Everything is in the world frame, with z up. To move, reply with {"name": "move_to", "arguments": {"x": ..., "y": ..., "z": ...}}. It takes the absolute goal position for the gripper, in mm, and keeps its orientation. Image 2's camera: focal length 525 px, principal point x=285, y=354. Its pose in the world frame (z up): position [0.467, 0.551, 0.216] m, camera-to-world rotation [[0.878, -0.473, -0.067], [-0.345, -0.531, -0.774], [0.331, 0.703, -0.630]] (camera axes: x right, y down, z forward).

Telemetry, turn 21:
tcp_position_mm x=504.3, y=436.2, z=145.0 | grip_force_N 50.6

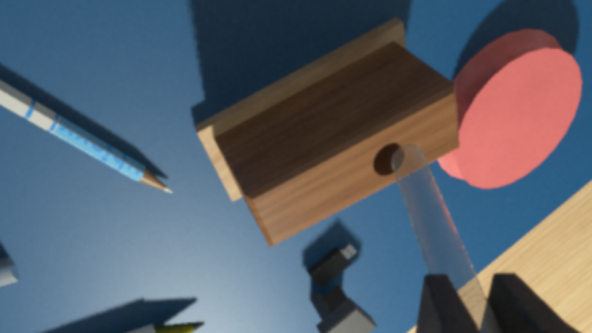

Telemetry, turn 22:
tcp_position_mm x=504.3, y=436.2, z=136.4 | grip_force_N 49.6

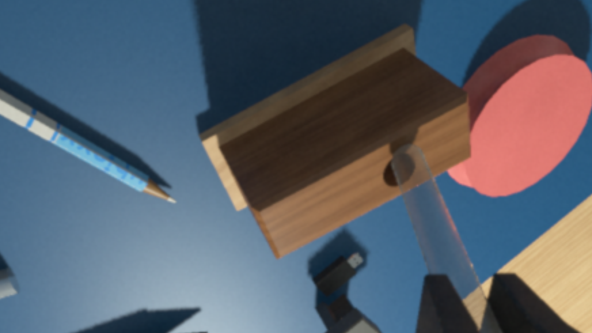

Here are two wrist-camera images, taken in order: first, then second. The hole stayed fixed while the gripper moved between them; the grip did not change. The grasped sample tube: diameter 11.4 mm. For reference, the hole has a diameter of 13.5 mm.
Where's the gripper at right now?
x=504.3, y=436.2, z=136.4
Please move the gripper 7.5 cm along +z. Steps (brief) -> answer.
Now at x=504.3, y=436.2, z=136.4
Move by x=0.0, y=0.0, z=75.0
x: 504.3 + 0.0 = 504.3
y: 436.2 + 0.0 = 436.2
z: 136.4 + 75.0 = 211.4
Final answer: {"name": "move_to", "arguments": {"x": 504.3, "y": 436.2, "z": 211.4}}
